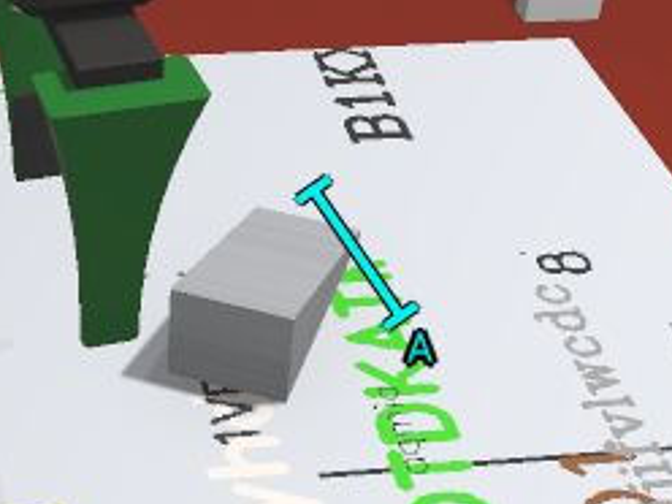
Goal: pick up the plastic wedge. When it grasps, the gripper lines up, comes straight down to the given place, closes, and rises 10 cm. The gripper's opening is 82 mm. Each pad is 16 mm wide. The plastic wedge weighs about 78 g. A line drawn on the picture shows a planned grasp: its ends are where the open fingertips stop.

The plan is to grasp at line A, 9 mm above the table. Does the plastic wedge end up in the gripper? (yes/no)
no
